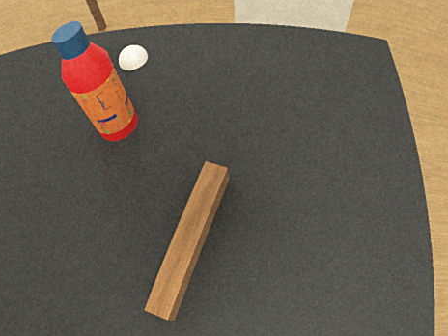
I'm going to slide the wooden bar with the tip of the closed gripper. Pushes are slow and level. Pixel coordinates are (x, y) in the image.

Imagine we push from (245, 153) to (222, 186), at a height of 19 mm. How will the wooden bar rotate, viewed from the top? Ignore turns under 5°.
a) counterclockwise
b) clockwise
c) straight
c
